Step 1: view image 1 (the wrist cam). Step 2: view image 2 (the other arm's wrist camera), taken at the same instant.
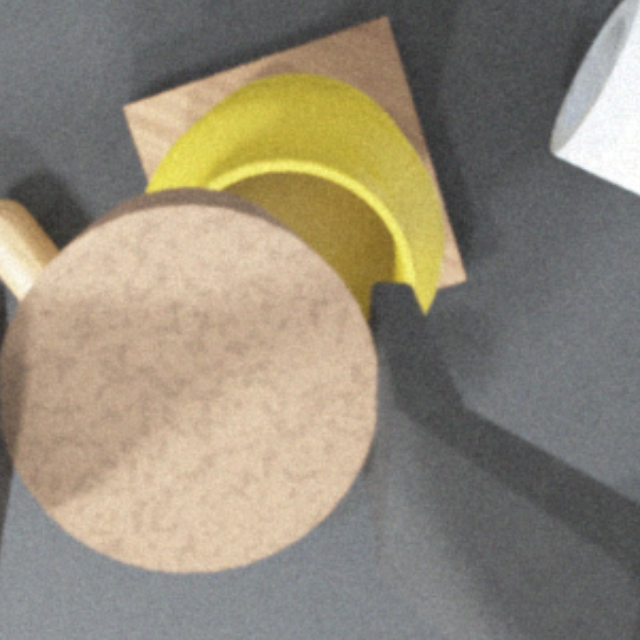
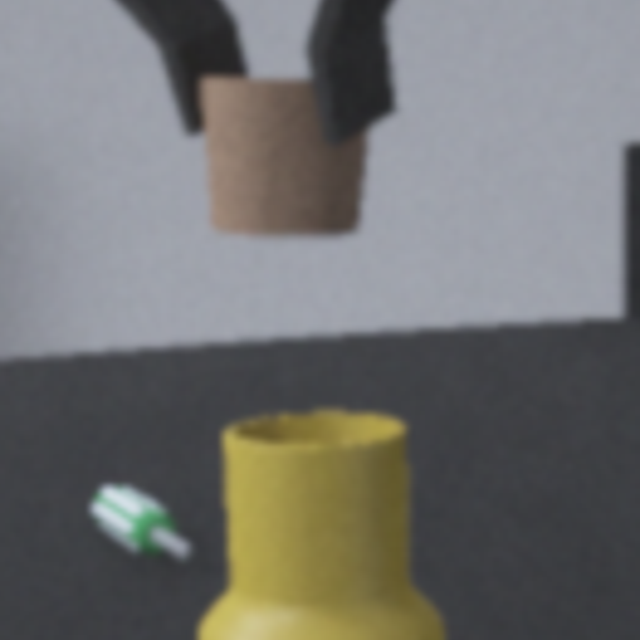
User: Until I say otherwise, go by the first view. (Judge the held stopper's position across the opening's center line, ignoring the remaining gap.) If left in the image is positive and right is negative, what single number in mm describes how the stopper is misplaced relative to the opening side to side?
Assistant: +10 mm

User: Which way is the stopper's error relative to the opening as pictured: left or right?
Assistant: Left

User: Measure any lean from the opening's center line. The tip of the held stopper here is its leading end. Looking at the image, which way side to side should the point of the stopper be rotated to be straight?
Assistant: Right

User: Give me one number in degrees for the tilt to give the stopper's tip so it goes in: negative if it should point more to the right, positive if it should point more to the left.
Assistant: -5°

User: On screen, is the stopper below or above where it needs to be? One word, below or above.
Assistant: above

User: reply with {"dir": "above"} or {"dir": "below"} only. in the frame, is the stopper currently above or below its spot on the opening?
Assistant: {"dir": "above"}
